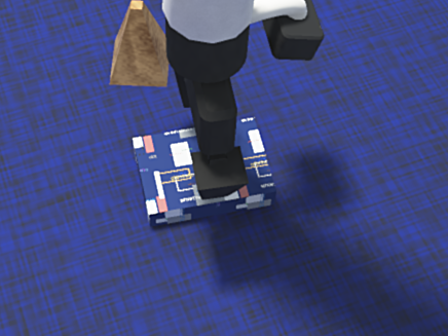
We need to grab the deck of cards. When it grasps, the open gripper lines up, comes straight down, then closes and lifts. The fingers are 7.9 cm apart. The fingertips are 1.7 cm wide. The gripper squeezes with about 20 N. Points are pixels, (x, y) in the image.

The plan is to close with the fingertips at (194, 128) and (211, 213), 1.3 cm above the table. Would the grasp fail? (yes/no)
no
